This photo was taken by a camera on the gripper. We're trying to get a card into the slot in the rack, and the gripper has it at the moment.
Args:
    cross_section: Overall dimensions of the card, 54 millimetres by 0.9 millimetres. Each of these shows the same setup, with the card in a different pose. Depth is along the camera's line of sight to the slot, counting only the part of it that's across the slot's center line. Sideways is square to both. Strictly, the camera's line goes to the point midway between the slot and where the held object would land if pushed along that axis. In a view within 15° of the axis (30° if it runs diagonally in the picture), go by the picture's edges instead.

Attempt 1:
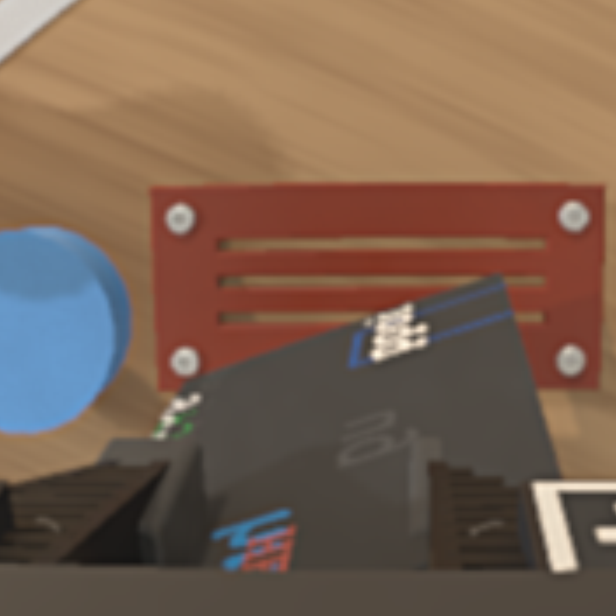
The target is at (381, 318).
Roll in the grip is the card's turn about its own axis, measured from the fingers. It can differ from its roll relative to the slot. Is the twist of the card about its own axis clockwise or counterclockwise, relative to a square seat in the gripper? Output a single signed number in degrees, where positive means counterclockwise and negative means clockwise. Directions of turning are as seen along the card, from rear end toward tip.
+19.3
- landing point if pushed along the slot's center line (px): (344, 318)
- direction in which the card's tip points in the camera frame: [0.00, -0.37, 0.93]

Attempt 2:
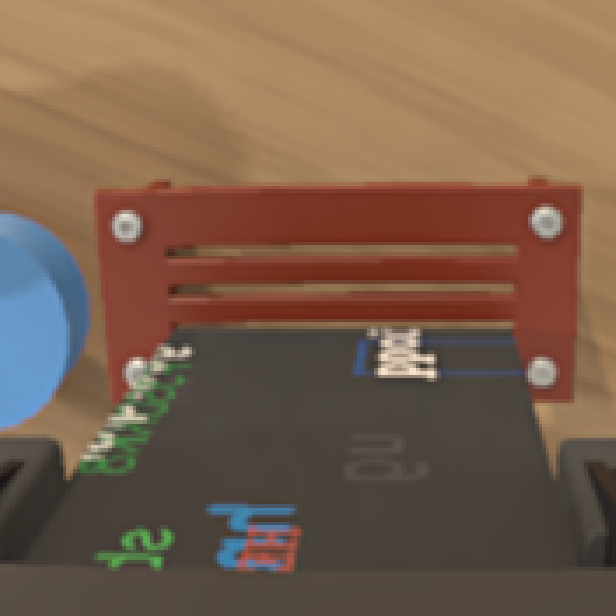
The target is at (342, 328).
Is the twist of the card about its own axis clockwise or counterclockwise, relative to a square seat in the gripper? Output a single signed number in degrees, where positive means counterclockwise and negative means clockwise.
0.0
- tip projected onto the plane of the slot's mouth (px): (342, 328)
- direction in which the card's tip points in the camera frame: [0.00, -0.37, 0.93]

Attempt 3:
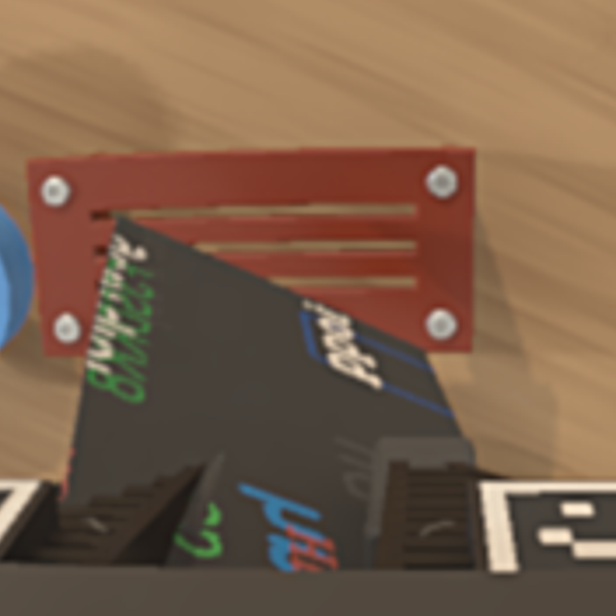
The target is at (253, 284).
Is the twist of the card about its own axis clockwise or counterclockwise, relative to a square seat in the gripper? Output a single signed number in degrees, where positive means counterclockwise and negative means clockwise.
-29.9
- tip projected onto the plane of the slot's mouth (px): (286, 264)
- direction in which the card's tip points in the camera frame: [-0.18, -0.49, 0.85]

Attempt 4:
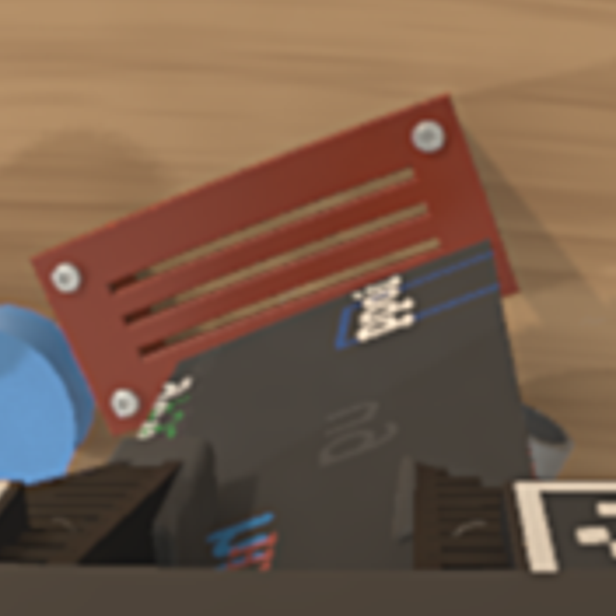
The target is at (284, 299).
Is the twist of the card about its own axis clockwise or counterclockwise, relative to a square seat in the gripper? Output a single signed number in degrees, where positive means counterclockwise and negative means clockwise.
+22.3
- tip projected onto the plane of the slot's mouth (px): (334, 285)
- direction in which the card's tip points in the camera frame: [0.01, -0.44, 0.90]

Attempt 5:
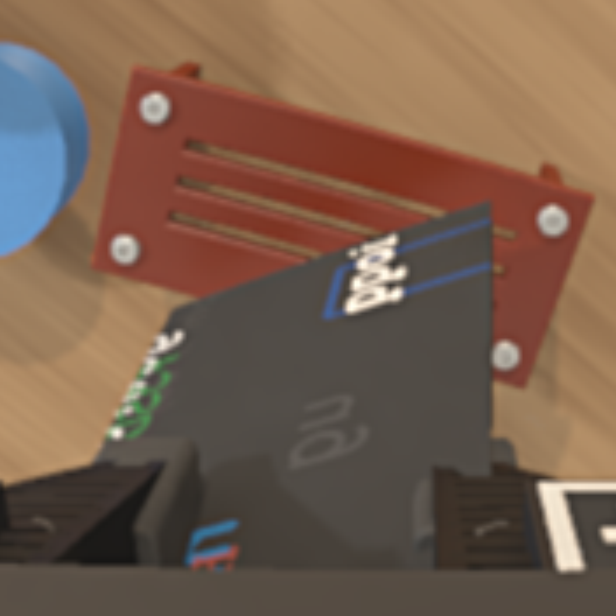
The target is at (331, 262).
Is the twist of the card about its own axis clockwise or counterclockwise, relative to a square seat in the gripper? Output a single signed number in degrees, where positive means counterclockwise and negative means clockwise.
+21.0
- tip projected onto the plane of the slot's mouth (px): (331, 240)
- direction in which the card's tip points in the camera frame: [0.06, -0.56, 0.83]

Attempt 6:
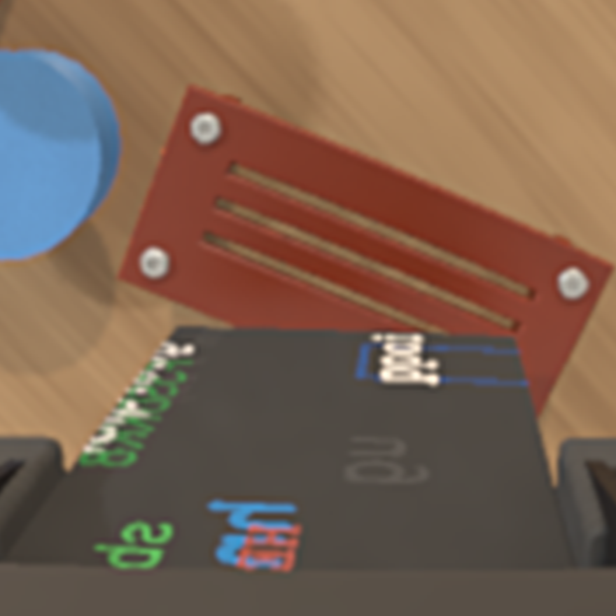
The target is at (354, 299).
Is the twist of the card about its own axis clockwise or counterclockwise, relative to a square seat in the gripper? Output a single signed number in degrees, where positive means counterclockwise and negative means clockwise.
-2.0
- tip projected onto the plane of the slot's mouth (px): (348, 314)
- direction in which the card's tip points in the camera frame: [0.01, -0.37, 0.93]

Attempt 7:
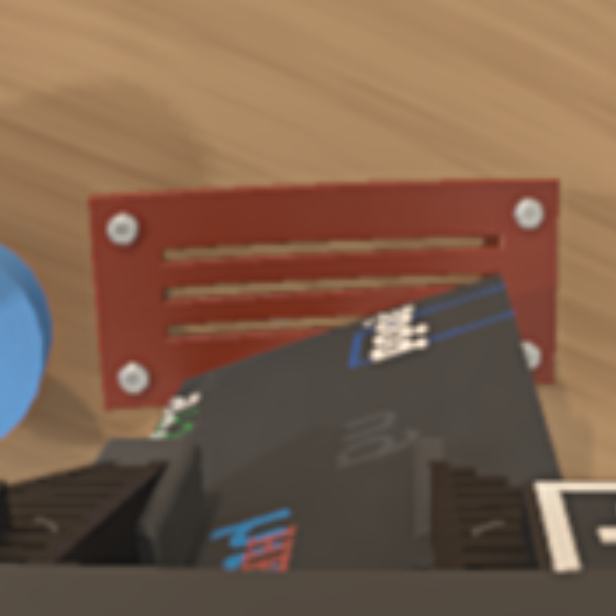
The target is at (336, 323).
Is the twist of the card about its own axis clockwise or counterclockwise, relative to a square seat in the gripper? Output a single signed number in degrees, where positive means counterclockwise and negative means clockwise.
+19.0
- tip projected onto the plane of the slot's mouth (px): (336, 321)
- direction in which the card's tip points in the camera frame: [0.00, -0.37, 0.93]

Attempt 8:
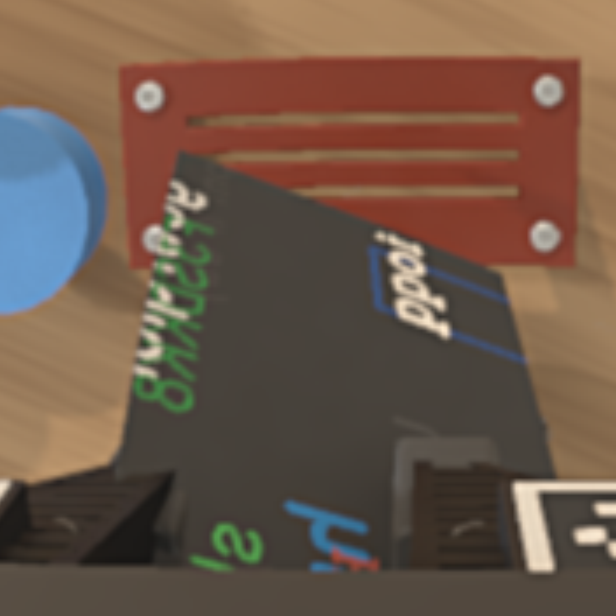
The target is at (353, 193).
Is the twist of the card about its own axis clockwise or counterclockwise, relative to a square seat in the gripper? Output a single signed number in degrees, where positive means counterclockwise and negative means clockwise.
-27.1
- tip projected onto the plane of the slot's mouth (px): (352, 194)
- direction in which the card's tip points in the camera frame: [-0.09, -0.66, 0.75]
